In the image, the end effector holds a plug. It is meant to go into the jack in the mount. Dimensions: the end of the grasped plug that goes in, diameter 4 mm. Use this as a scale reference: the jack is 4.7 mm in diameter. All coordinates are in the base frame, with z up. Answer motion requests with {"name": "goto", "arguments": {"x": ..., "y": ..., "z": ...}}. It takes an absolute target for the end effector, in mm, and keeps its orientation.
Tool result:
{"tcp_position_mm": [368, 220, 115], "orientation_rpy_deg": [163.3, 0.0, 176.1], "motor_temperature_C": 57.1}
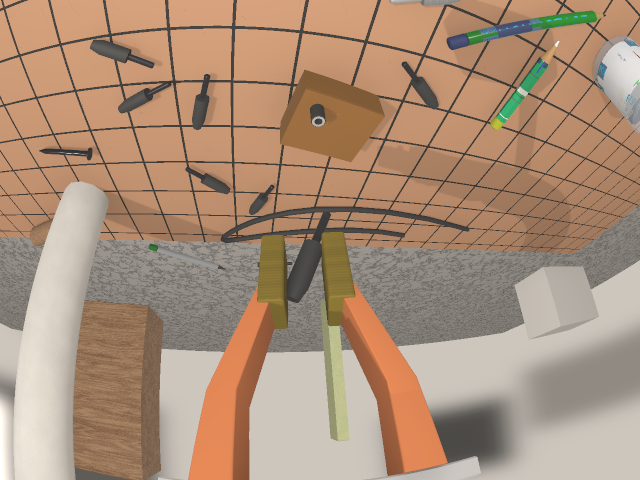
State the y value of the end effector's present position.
220
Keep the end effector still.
{"name": "goto", "arguments": {"x": 368, "y": 220, "z": 115}}
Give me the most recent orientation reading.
[163.3, 0.0, 176.1]
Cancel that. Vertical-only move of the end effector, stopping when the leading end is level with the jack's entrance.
{"name": "goto", "arguments": {"x": 368, "y": 220, "z": 54}}
